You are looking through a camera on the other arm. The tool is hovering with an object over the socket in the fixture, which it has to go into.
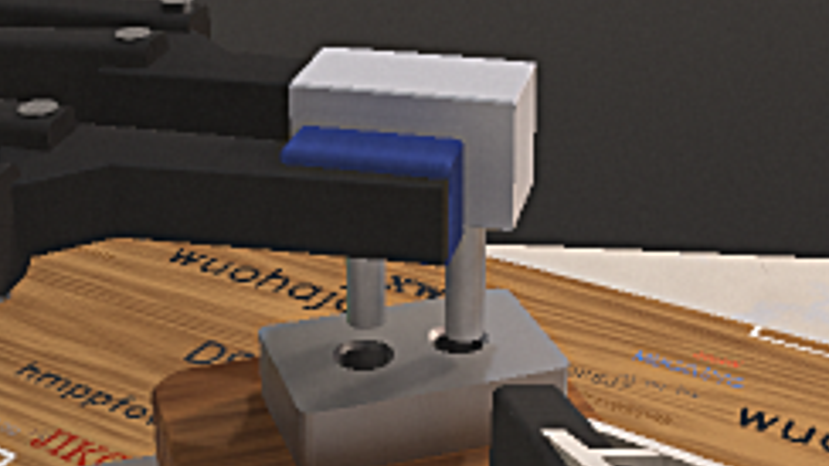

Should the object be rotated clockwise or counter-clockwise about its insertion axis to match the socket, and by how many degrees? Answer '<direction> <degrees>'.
counter-clockwise 33.1
